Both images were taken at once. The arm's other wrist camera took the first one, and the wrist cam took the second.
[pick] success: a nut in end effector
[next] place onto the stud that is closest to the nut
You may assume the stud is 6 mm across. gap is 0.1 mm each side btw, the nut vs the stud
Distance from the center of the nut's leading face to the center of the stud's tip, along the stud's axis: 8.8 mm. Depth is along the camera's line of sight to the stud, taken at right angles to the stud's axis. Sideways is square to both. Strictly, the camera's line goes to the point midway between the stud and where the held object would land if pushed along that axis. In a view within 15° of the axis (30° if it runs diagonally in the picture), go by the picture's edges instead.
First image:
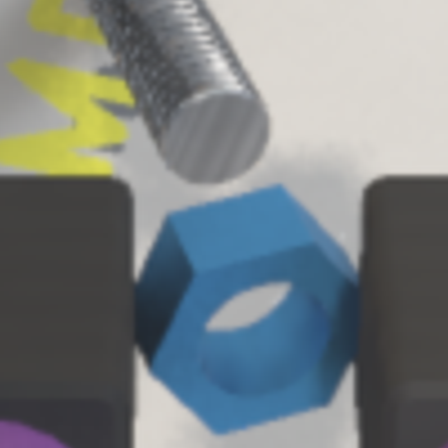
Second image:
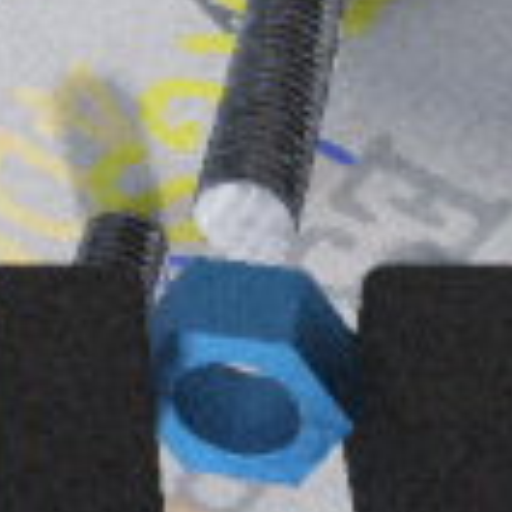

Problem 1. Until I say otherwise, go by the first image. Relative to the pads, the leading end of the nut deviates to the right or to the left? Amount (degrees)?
16° left
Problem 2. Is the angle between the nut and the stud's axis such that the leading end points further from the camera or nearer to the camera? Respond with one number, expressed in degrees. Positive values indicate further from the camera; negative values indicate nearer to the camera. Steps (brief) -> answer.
Leading end at (232, 276)
10 mm back along its center line: (298, 408)
If it were straight, that would be at (298, 408)
The difference has a component of 0.0 px further from the camera
At about 16.9 px/mm, that's 0.0 / 16.9 = 0.0 mm
Its rear end leans asin(0.0 / 10) = 0° that way
Answer: 0
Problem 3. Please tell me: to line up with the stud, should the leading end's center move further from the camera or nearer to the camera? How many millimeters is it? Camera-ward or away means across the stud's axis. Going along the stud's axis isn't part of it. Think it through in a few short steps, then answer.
The first image: leading end at (232, 276), stud at (217, 139)
The second image: leading end at (253, 328), stud at (244, 221)
Let g be the gap along the axis, d the offset away from the first image's camera, and s the offset to the right in the first image
s ≈ -2.4 mm
In the first image it looks 6.0 mm out along the axis: 0.6 g + 0.8 d + 0.01 s = 6.0
In the second image it looks 4.9 mm out along the axis: 0.71 g - 0.62 d + 0.33 s = 4.9
Solving: g = 8.8 mm, d = 0.9 mm
Answer: 0.9 mm nearer
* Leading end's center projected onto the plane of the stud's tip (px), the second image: (281, 203)
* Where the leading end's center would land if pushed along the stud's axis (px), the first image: (182, 175)
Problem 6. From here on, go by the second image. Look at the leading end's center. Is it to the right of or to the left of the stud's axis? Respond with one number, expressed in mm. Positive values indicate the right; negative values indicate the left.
1.7
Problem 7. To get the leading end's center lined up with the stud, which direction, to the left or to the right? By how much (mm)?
1.7 mm left
